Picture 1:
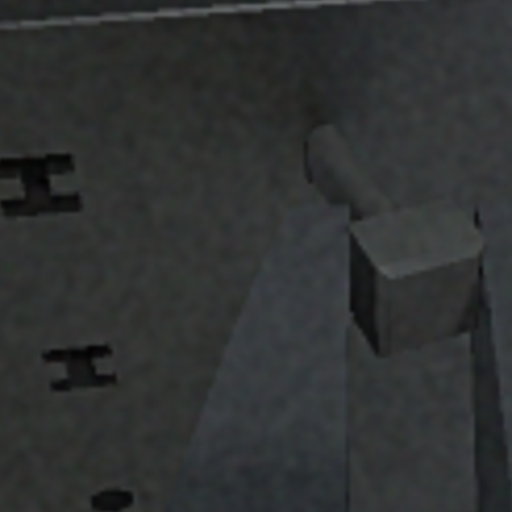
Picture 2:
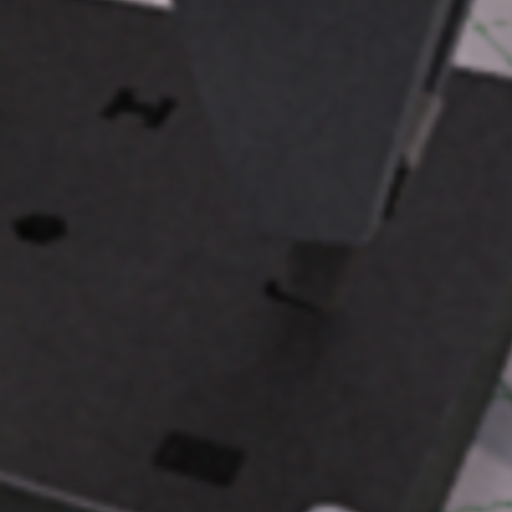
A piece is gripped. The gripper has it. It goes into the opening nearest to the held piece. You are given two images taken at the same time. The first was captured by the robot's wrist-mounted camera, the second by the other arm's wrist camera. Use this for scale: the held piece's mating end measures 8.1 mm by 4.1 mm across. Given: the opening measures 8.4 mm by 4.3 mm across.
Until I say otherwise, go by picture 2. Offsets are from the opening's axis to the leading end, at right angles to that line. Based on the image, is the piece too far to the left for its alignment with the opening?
No
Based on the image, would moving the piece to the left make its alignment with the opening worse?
No
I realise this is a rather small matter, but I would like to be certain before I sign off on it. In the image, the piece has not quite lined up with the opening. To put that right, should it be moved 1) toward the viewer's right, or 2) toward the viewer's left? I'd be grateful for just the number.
2
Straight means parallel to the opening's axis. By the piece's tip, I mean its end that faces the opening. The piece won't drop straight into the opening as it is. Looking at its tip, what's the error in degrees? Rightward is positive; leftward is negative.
-8°
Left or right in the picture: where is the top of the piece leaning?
Right
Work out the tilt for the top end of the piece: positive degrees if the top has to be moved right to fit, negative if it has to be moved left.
-8°
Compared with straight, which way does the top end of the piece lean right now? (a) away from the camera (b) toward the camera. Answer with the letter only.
b
